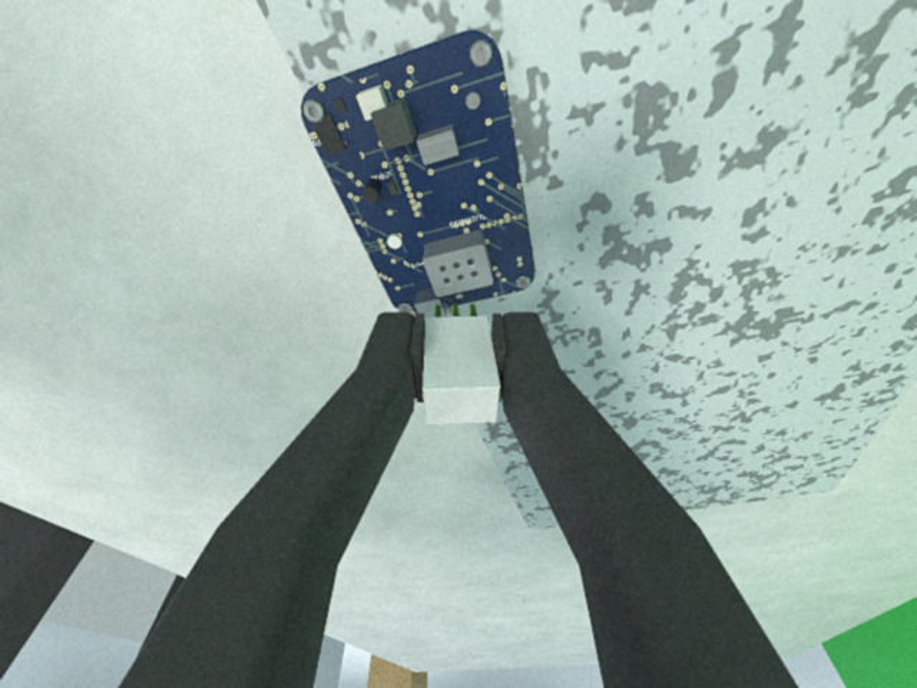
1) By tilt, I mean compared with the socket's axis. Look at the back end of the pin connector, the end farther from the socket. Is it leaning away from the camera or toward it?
Toward it
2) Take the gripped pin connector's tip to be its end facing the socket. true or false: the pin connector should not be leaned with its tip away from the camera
true
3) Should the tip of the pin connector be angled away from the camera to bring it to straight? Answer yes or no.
no
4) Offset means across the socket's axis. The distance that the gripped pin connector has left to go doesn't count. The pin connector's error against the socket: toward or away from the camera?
Toward
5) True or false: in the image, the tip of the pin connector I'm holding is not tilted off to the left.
False
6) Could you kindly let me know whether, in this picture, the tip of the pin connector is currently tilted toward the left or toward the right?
The tip is tilted toward the left.
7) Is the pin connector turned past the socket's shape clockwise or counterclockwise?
clockwise
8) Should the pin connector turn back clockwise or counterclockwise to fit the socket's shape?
counterclockwise
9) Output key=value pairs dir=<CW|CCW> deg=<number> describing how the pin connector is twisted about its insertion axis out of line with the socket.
dir=CW deg=15
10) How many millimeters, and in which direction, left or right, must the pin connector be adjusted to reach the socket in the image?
1 mm, right
